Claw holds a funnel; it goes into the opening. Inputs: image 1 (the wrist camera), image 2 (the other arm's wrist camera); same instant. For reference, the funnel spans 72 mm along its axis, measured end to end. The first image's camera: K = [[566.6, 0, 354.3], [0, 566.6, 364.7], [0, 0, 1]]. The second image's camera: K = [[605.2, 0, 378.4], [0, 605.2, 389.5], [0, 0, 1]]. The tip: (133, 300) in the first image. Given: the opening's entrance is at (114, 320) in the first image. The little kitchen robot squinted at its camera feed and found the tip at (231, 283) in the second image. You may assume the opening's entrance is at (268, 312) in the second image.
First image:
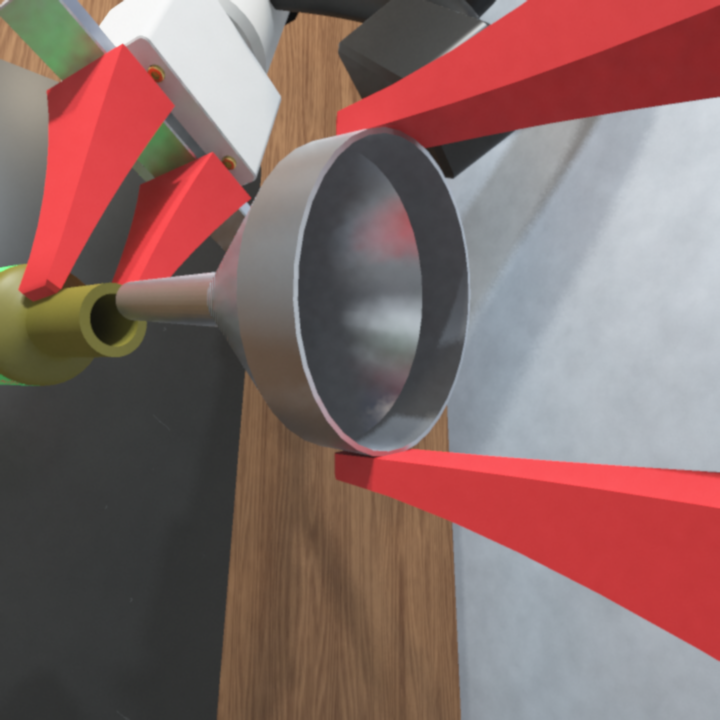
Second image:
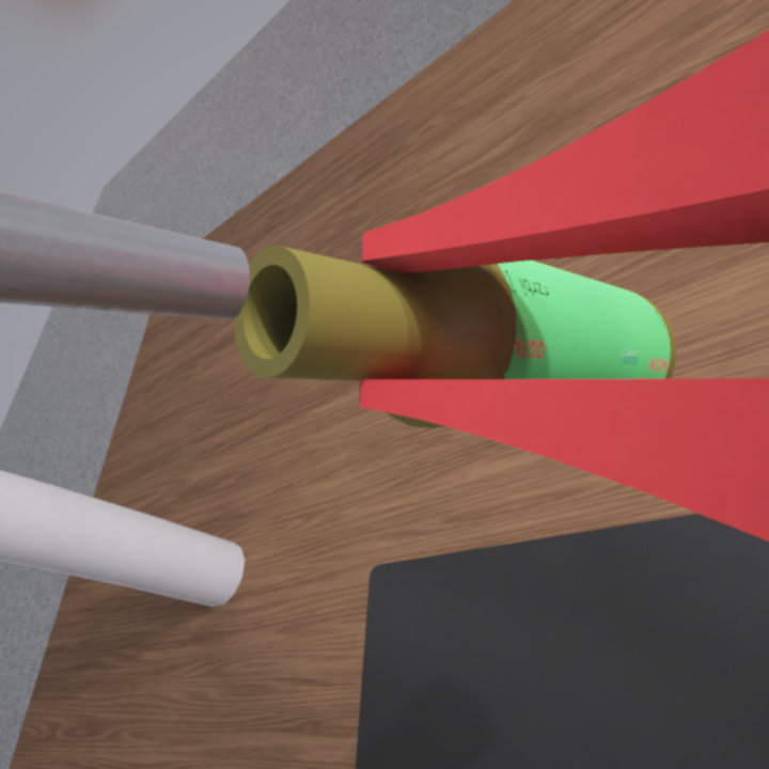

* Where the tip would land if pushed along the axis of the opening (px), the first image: (113, 302)
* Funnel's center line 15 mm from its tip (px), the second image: (101, 263)

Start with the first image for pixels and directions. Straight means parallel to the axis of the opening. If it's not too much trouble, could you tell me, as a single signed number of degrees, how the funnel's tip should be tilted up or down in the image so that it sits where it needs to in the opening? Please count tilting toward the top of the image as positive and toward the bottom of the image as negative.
-3°

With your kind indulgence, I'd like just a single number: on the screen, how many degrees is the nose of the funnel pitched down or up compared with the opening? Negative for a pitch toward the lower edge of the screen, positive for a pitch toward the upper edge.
+3°
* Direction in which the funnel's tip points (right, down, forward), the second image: [0.76, 0.03, 0.65]
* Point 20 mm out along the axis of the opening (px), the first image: (169, 316)

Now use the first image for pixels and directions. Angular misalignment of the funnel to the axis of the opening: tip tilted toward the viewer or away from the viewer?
Away
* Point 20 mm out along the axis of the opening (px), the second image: (118, 292)
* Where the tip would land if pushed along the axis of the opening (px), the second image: (283, 292)
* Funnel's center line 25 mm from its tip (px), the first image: (203, 299)
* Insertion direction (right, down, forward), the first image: [-0.83, 0.00, 0.56]
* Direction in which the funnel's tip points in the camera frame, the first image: [-0.80, -0.06, 0.59]
